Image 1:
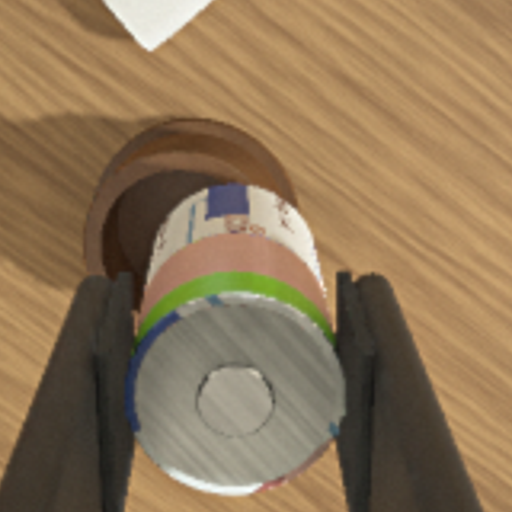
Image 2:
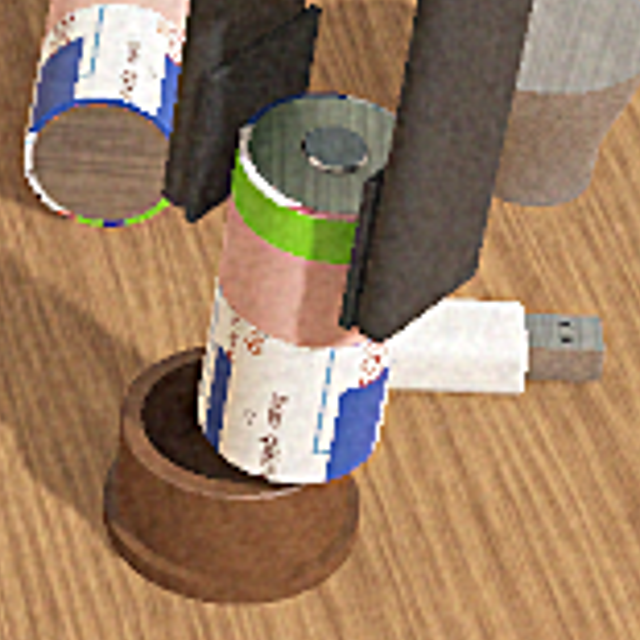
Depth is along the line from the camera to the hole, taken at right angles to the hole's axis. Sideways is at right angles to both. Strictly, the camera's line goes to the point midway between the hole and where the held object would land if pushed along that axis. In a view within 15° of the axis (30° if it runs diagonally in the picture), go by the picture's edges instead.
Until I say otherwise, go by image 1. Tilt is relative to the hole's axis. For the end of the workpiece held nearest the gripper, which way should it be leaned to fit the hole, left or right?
left
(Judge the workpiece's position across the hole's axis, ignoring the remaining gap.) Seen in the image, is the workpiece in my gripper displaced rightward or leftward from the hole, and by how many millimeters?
Rightward, 8.7 mm
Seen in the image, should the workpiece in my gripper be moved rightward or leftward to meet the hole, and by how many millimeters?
Leftward, 8.7 mm
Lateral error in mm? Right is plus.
8.7 mm
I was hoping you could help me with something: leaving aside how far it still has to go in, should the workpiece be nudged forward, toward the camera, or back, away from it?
back
